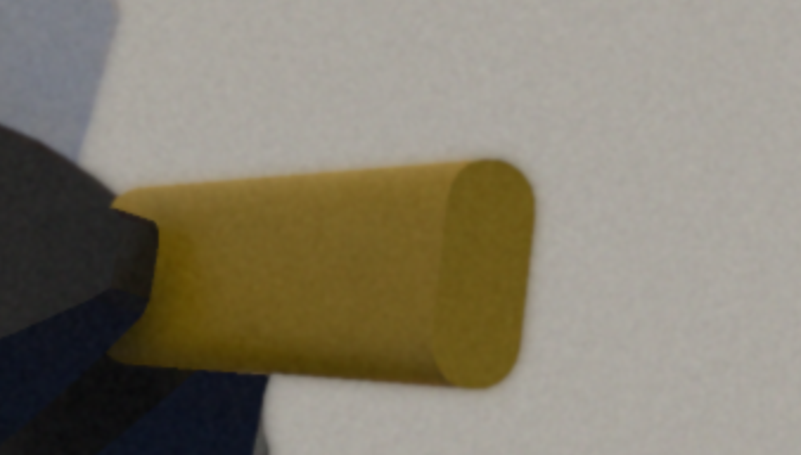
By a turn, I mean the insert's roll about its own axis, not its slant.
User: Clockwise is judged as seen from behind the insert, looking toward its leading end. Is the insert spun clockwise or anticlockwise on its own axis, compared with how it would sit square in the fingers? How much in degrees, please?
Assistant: 9.4° clockwise
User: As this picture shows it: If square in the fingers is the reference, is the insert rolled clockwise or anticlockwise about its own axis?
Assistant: Anticlockwise
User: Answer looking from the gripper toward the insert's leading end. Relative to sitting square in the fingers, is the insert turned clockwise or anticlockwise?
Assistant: Clockwise
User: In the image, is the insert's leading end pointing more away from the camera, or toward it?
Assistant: Toward
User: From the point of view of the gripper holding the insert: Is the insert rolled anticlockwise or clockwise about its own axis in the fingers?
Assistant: Clockwise
